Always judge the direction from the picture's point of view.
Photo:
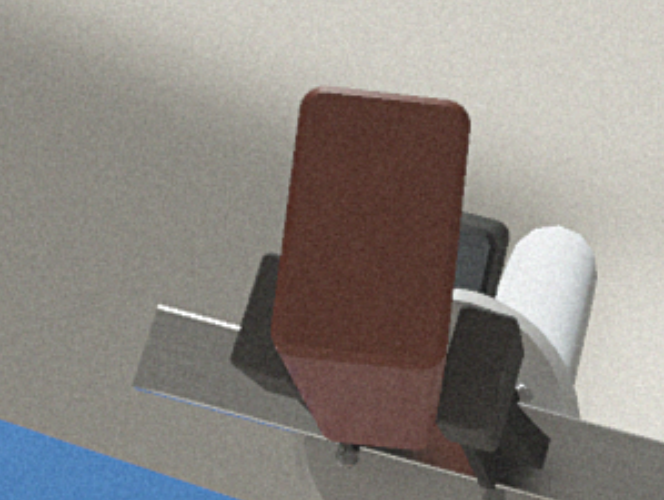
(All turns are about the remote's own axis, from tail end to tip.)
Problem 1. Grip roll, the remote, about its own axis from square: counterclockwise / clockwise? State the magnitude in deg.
counterclockwise, 10.1°
